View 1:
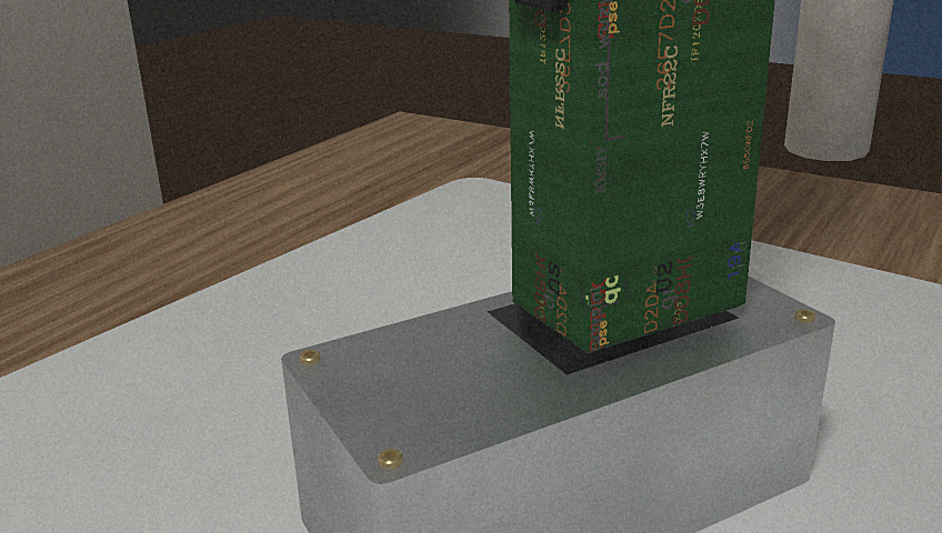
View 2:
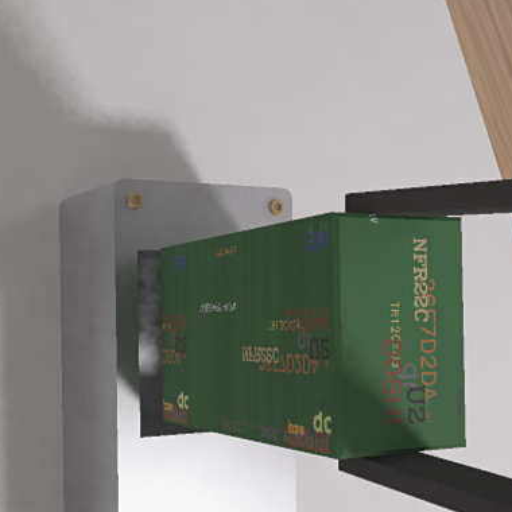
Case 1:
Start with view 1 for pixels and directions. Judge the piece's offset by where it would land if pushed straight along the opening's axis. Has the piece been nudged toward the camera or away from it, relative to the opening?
Toward it
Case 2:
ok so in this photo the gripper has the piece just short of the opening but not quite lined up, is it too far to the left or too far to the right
too far to the right
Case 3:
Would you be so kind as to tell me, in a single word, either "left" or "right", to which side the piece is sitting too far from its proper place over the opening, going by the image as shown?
right
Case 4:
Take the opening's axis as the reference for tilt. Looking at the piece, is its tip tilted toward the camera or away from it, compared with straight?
toward
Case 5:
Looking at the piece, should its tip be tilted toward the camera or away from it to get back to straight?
away
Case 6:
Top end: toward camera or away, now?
away
